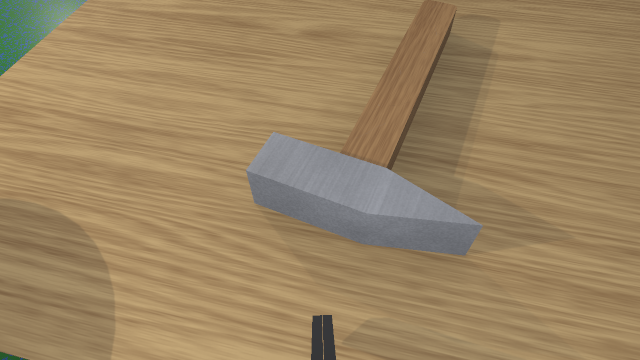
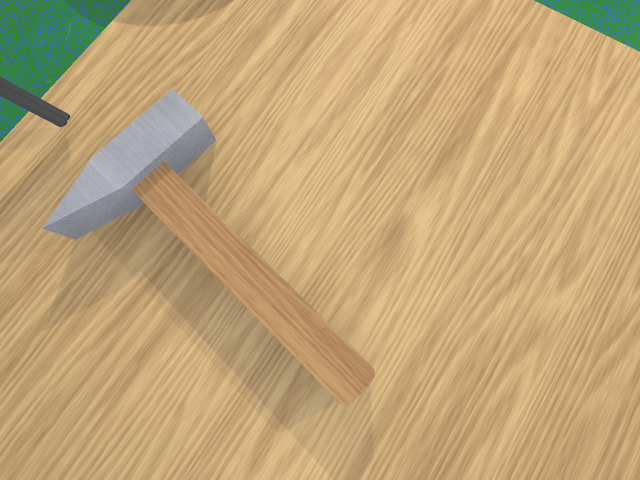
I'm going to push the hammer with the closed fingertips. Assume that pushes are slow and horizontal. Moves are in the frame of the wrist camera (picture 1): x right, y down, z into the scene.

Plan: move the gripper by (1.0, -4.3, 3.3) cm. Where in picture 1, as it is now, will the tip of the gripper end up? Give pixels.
(346, 199)

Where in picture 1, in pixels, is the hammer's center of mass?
(348, 181)

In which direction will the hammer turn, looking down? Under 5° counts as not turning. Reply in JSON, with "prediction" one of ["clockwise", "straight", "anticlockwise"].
{"prediction": "straight"}

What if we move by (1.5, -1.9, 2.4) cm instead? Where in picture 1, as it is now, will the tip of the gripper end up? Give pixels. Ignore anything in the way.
(358, 260)
